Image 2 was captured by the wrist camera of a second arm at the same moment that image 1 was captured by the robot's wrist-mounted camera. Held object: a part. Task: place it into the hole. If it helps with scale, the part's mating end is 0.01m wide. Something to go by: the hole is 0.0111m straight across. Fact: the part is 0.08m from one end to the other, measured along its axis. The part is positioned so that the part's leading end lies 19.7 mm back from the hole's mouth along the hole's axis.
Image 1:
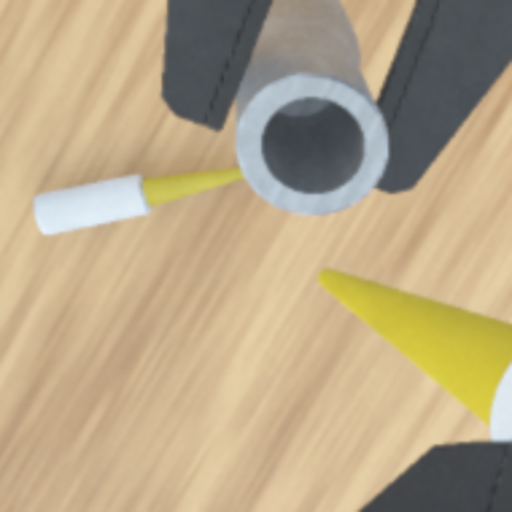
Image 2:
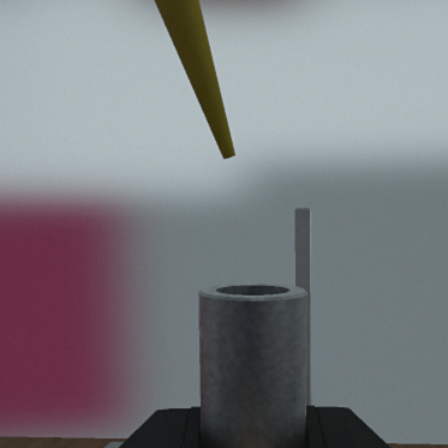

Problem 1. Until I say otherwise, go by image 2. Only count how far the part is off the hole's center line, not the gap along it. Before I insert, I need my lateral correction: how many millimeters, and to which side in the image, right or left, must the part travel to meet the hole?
3.5 mm, right
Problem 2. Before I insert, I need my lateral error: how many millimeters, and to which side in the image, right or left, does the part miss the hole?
3.5 mm, left
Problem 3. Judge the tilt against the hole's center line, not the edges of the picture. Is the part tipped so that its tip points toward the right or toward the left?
Its tip points toward the right.
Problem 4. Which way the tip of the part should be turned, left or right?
It should be turned to the left.
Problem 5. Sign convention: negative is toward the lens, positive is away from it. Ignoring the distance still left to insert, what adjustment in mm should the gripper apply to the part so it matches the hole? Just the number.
-8.6
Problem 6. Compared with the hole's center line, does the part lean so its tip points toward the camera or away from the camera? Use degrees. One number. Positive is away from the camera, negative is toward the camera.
10
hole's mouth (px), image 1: [313, 146]
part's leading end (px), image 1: [327, 277]
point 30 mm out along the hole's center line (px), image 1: [329, 215]
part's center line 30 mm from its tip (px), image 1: [472, 356]
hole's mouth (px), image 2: [253, 290]
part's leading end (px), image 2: [229, 157]
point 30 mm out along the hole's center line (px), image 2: [252, 78]
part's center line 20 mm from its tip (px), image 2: [184, 23]
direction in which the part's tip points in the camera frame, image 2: [0.30, 0.89, 0.35]
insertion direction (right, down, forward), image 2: [0.00, 0.98, 0.19]
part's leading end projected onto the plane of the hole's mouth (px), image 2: [230, 282]
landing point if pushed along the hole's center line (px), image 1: [316, 226]
